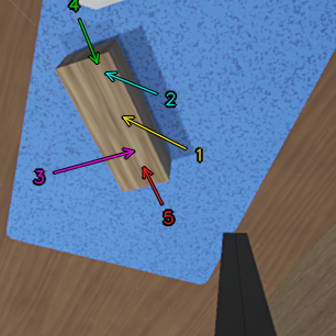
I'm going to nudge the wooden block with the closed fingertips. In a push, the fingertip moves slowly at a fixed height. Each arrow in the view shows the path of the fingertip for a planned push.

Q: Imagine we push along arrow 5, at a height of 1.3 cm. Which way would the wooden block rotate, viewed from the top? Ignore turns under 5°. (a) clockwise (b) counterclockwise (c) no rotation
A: c

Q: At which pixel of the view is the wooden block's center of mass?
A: (119, 120)

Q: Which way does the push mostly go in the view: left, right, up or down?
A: up

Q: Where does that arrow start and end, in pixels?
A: From (162, 204) to (144, 168)
